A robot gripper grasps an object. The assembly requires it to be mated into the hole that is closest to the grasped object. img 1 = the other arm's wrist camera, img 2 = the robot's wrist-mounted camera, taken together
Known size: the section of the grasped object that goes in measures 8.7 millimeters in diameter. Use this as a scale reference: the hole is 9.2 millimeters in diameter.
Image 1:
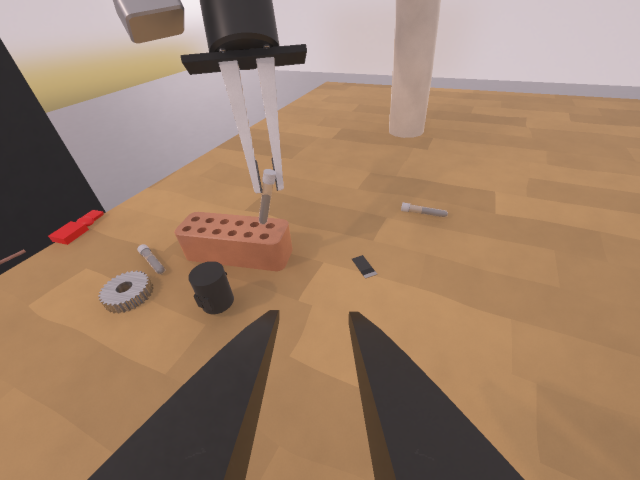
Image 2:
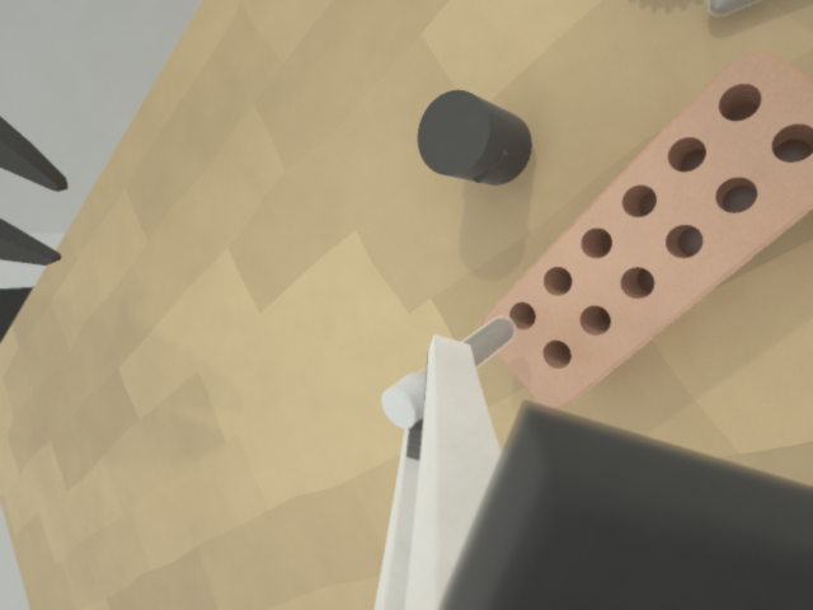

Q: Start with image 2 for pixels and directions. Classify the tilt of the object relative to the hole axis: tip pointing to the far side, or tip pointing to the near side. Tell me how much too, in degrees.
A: 11° to the near side
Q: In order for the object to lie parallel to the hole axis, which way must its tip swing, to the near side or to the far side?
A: far side
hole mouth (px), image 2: (522, 315)
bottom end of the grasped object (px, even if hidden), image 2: (508, 324)
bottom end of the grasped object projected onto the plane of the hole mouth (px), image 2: (525, 319)
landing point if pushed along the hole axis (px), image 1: (264, 235)
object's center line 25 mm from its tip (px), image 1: (265, 200)
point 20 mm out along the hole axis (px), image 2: (496, 323)
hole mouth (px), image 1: (264, 236)
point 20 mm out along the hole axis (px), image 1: (260, 219)
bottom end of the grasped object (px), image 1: (262, 224)
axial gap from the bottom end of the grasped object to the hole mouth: 13.3 mm
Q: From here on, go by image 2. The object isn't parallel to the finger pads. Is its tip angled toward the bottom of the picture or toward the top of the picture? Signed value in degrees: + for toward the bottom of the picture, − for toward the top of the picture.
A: -17
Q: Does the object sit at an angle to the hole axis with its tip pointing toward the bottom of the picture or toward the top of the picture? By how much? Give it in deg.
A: 12° up
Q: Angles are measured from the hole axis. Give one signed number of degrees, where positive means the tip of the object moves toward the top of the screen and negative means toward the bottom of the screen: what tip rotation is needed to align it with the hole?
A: -12
